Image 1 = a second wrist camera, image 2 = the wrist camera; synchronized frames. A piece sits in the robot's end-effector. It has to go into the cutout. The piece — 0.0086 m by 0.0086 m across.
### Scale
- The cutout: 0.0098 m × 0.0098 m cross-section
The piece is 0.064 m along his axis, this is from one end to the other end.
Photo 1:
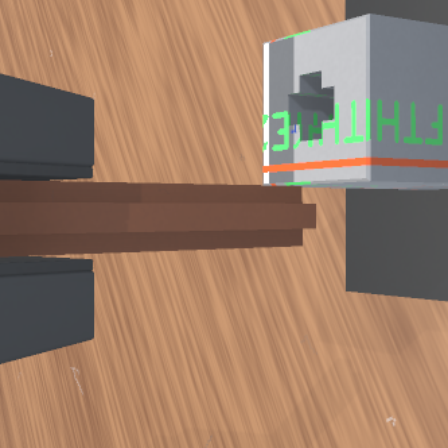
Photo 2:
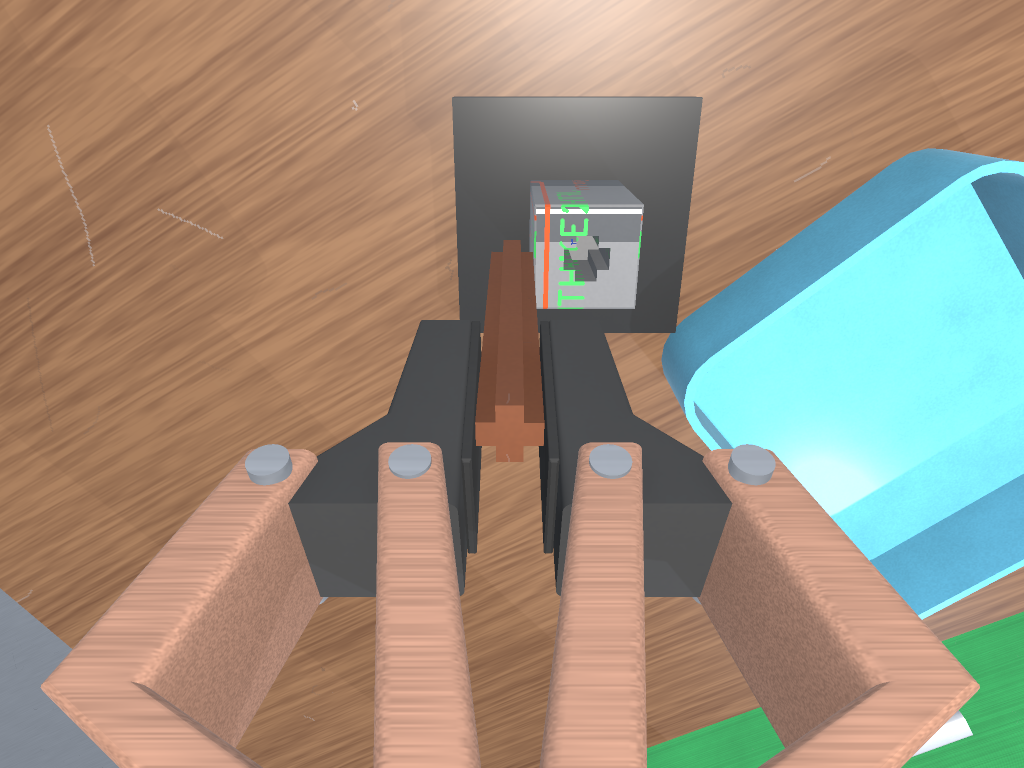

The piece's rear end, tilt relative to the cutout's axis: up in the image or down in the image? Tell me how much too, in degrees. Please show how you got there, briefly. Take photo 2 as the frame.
Tip at (512, 259)
50 mm back along its center line: (510, 379)
If it were straight, that would be at (512, 350)
The difference has a component of 30.4 px down in the image
At about 6.46 px/mm, that's 30.4 / 6.46 = 4.7 mm
Its rear end leans asin(4.7 / 50) = 5° that way, so its tip points up in the image
Answer: 5° down
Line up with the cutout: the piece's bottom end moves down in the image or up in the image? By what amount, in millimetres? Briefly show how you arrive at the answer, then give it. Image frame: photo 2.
Tip at (512, 259), cutout at (586, 258)
Gap along the axis ≈ 2.9 mm
Pushed straight in, it lands at (512, 256)
Its miss has a component of 2.4 px up in the image
Scale that way ≈ 4.61 px/mm
Offset = 2.4 / 4.61 = 0.5 mm
Answer: 0.5 mm down
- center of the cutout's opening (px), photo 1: (310, 106)
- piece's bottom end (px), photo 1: (293, 216)
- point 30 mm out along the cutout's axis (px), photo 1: (134, 92)
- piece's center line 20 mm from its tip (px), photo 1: (187, 216)
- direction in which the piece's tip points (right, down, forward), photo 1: [0.82, -0.01, 0.57]
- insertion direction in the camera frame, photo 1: [0.87, 0.00, 0.49]
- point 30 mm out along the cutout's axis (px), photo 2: (605, 302)
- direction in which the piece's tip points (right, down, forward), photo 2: [0.01, -0.51, 0.86]
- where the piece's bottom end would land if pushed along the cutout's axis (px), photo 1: (308, 216)
